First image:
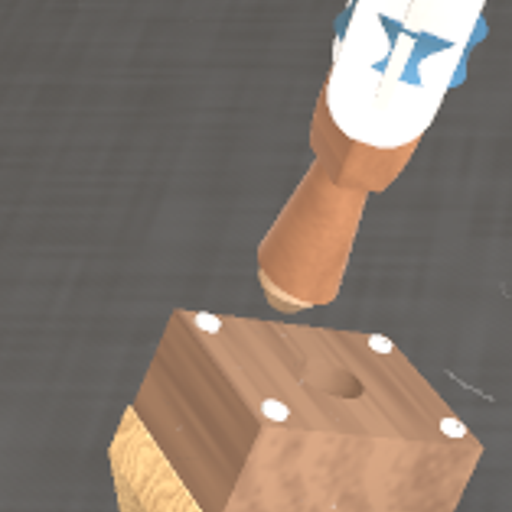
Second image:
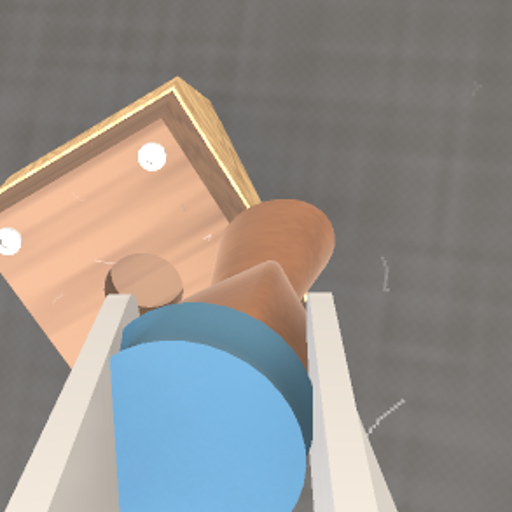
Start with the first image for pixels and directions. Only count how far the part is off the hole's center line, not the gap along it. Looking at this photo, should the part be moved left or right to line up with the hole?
It should be moved right.
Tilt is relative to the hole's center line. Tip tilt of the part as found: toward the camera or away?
As found, the tip is tilted 10° away from the camera.
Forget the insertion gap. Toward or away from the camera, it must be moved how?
Toward the camera
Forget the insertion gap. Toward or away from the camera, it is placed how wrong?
Too far away from the camera
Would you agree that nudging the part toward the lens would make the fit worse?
No
